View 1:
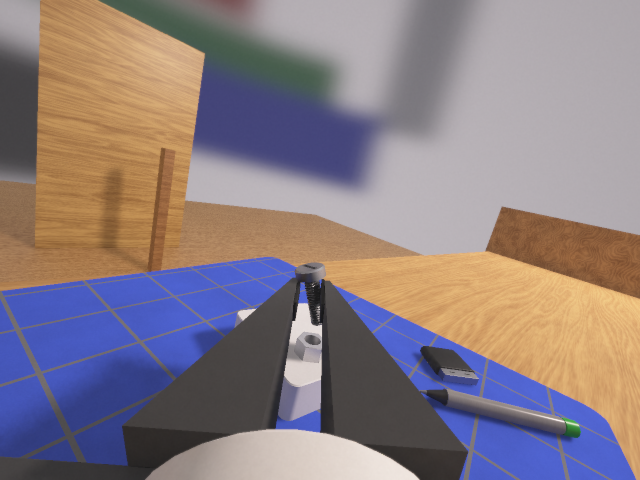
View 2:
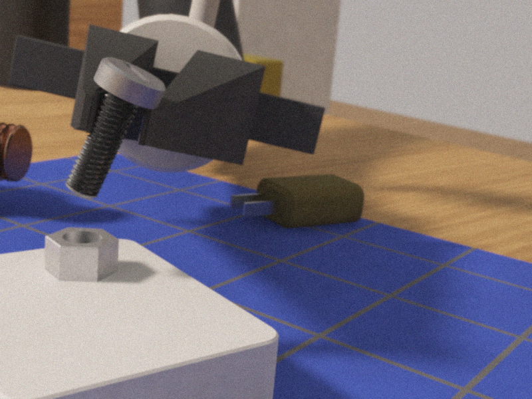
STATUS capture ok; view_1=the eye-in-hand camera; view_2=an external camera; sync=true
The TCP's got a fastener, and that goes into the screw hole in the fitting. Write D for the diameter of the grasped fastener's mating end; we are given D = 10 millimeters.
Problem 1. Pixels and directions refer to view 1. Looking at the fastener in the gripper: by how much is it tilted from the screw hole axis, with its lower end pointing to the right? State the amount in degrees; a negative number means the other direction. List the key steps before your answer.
Lower end at (318, 322)
30 mm back along its center line: (311, 278)
If it were straight, that would be at (329, 279)
The difference has a component of 17.8 px to the left
At about 1.6 px/mm, that's 17.8 / 1.6 = 11.1 mm
Its rear end leans asin(11.1 / 30) = 22° that way, so its lower end points to the right
Answer: 22
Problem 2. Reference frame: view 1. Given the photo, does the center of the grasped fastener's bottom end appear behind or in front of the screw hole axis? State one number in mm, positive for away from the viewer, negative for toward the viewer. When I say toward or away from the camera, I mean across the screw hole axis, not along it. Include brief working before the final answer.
View 1: lower end at (318, 322), screw hole at (312, 339)
View 2: lower end at (81, 190), screw hole at (82, 237)
Let g be the gap along the axis, d the offset away from view 1's camera, and s the offset to the right in view 1
s ≈ 0.9 mm
In view 1 it looks 11.5 mm out along the axis: 0.86 g + 0.52 d = 11.5
In view 2 it looks 13.3 mm out along the axis: 0.95 g - 0.3 d + 0.1 s = 13.3
Solving: g = 13.7 mm, d = -0.6 mm
Answer: -0.6
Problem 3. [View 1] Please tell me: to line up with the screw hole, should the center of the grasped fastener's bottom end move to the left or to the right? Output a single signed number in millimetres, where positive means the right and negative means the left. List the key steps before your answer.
Lower end at (318, 322), screw hole at (312, 339)
Gap along the axis ≈ 13.7 mm
Pushed straight in, it lands at (313, 340)
Its miss has a component of 1.4 px to the right
Scale that way ≈ 1.52 px/mm
Offset = 1.4 / 1.52 = 0.9 mm
Answer: -0.9
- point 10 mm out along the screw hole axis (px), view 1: (315, 326)
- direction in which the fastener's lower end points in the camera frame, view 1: [0.15, 0.97, 0.21]
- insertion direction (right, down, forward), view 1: [-0.23, 0.95, 0.21]
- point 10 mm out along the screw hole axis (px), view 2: (83, 203)
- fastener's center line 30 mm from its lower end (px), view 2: (124, 97)
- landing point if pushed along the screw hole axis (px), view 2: (79, 236)
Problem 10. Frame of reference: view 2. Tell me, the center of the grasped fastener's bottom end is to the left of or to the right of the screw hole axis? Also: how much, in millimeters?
left, 0.7 mm
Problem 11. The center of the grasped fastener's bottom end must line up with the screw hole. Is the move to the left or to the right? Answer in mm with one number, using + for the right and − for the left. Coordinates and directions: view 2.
0.7
